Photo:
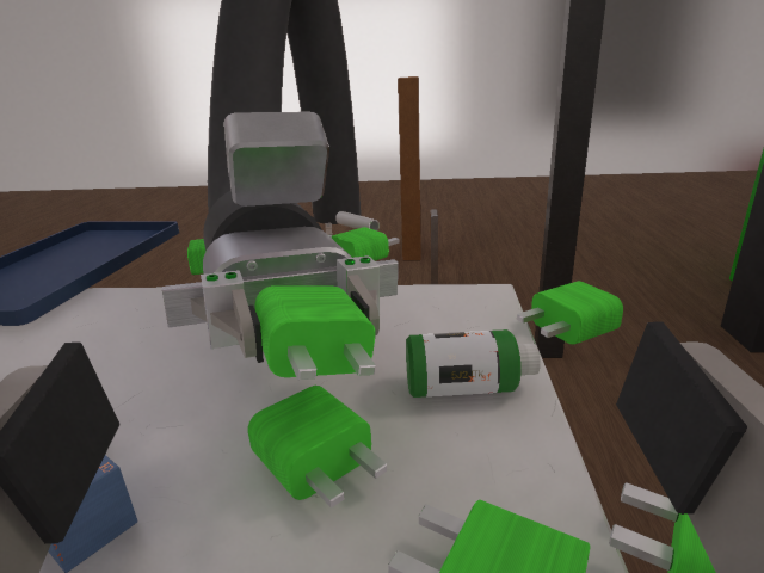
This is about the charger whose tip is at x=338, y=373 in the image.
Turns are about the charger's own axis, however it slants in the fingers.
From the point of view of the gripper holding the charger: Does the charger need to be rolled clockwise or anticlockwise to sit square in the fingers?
clockwise
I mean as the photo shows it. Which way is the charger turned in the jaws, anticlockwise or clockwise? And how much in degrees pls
8.2 degrees clockwise
